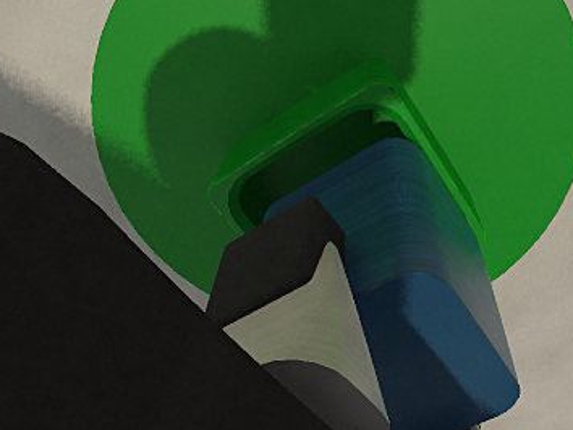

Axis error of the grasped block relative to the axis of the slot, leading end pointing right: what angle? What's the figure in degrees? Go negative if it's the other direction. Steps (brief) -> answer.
Leading end at [374, 235]
30 mm back along its center line: [379, 333]
If it were straight, that would be at [380, 329]
The difference has a component of 1.2 px left
At about 5.64 px/mm, that's 1.2 / 5.64 = 0.2 mm
Its back end leans asin(0.2 / 30) = 0° that way
=> 0
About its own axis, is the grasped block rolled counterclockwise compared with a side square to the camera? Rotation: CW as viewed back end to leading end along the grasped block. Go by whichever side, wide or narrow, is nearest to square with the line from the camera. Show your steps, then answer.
Across its leading end, its midline runs from [303, 272] to [450, 195]
Square to the camera, that would run from [287, 240] to [460, 231]
So it's rolled about 29° counterclockwise
=> yes
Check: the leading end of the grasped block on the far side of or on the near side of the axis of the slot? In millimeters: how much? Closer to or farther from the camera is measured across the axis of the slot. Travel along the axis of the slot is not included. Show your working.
Leading end at [374, 235], slot at [350, 218]
Gap along the axis ≈ 0.8 mm
Pushed straight in, it lands at [374, 233]
Its miss has a component of 16.4 px to the far side
Scale that way ≈ 3.85 px/mm
Offset = 16.4 / 3.85 = 4.3 mm
=> far side, 4.3 mm
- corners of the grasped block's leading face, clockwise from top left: [251, 215], [405, 125], [488, 256], [349, 322]
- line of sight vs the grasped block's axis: 35°
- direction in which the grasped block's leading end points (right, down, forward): [0.01, -0.60, 0.80]
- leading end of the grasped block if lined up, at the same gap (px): [350, 220]
